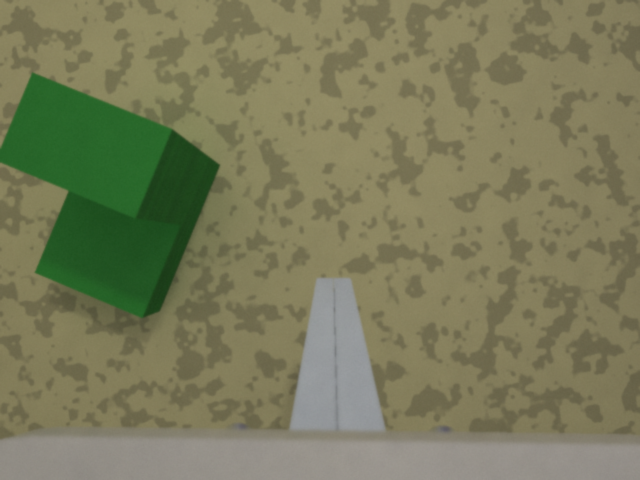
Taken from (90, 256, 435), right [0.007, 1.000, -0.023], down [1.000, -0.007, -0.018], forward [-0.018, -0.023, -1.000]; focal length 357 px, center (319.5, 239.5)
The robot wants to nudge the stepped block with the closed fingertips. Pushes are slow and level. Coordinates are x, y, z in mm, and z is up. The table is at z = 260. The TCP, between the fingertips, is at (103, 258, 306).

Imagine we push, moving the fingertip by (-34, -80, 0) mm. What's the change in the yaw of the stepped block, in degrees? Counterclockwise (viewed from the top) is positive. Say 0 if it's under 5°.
0

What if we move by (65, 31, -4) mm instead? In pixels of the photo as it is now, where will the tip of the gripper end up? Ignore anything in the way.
(420, 458)

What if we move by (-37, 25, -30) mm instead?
(387, 192)
